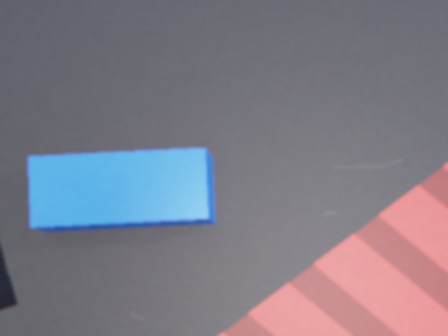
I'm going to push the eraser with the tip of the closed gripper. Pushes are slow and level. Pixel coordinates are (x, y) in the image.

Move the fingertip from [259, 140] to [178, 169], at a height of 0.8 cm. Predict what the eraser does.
It slides along with almost no turn.
